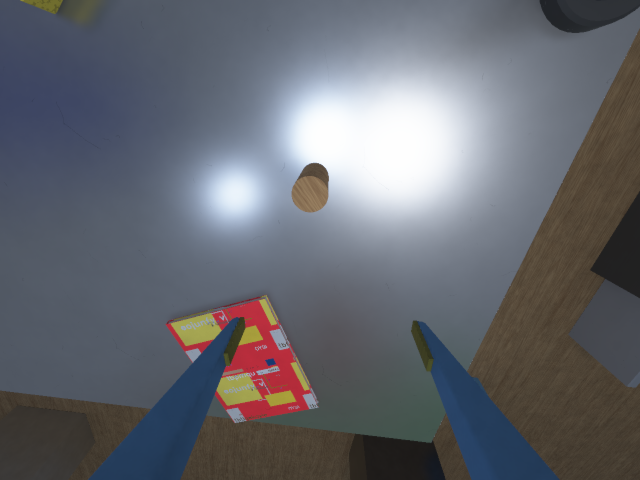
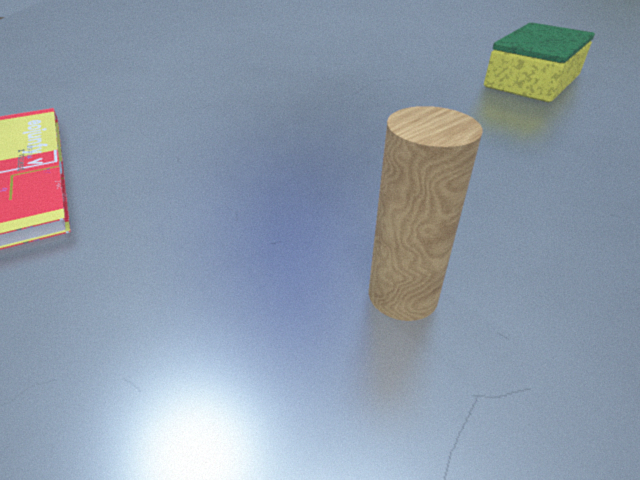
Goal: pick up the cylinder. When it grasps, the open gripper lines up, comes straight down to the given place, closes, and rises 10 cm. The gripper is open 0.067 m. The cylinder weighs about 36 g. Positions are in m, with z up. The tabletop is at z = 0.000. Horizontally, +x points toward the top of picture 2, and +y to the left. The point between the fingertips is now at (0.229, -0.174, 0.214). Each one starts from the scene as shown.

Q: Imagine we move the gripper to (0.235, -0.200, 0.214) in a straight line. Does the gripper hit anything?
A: No

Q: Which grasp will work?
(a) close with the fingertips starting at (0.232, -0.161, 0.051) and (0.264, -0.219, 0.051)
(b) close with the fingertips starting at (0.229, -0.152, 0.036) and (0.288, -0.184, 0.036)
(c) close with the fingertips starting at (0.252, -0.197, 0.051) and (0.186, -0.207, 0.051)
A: (a)

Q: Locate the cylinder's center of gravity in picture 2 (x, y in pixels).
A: (416, 222)

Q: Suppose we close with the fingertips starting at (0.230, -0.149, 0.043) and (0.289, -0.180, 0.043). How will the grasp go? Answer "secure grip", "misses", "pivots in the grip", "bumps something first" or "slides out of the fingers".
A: misses

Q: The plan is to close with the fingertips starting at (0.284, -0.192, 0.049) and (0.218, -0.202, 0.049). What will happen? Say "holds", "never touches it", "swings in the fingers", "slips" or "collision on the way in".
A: holds

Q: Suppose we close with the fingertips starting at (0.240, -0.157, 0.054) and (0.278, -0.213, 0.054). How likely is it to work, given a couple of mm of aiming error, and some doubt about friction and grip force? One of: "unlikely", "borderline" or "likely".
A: unlikely
